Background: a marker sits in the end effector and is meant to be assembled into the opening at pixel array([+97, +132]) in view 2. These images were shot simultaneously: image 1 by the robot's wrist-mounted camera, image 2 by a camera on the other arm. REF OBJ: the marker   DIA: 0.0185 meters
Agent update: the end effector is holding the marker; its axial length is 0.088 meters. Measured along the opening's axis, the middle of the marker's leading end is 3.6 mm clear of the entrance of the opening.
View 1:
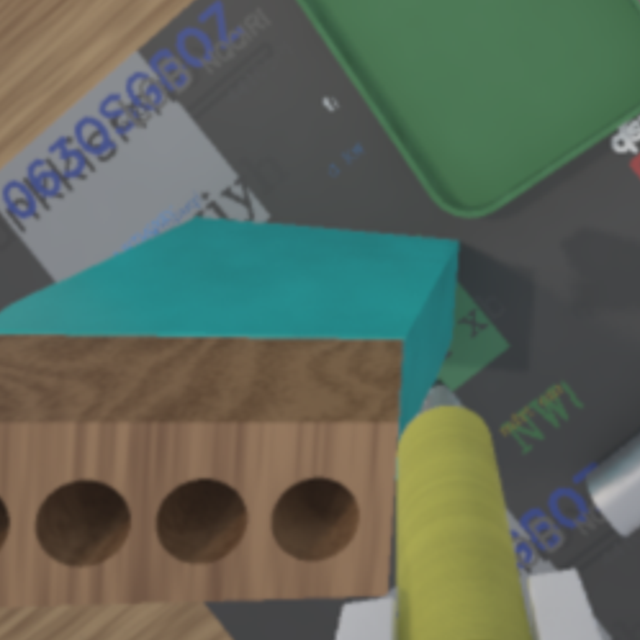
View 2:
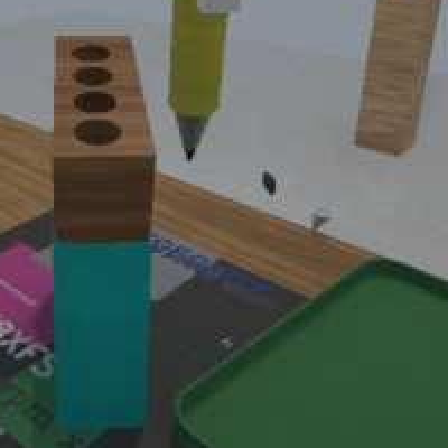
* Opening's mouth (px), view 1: (315, 519)
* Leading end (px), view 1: (438, 382)
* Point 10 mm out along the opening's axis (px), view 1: (309, 549)
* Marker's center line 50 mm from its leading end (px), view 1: (454, 538)
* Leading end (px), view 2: (189, 159)
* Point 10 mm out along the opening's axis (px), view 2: (97, 112)
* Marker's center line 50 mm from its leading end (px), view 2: (197, 44)
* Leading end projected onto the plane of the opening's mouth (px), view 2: (188, 167)
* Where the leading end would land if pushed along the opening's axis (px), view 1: (437, 375)
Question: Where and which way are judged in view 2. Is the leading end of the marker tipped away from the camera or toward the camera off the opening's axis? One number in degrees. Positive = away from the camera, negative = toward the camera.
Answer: 2
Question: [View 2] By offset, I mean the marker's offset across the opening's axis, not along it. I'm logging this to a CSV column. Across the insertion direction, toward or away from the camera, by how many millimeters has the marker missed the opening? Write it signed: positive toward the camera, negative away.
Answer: 21
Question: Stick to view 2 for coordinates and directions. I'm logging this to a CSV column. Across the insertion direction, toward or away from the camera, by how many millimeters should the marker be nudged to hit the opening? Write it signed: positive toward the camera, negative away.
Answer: -21
